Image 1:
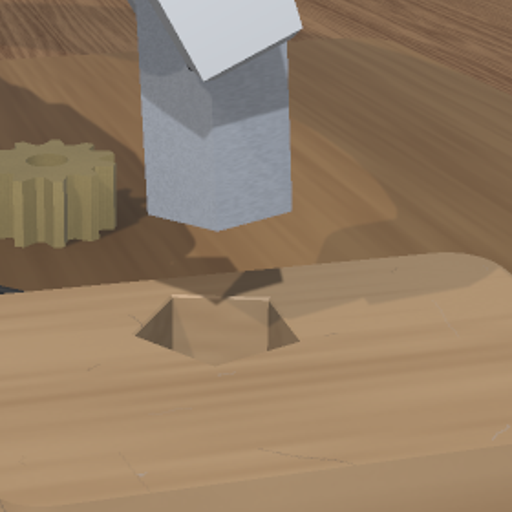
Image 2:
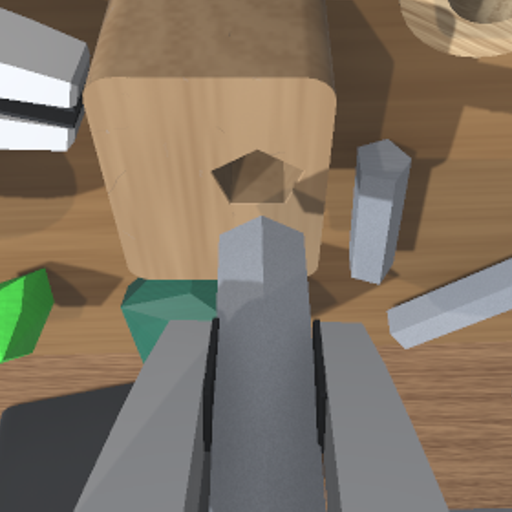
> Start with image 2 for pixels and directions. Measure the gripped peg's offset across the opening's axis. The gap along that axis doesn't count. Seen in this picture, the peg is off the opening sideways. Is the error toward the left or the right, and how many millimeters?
Toward the right, 0.9 mm

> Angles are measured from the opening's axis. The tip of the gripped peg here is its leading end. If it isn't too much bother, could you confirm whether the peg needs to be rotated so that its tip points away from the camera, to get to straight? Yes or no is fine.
No

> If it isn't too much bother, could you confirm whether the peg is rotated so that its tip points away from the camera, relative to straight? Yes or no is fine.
Yes
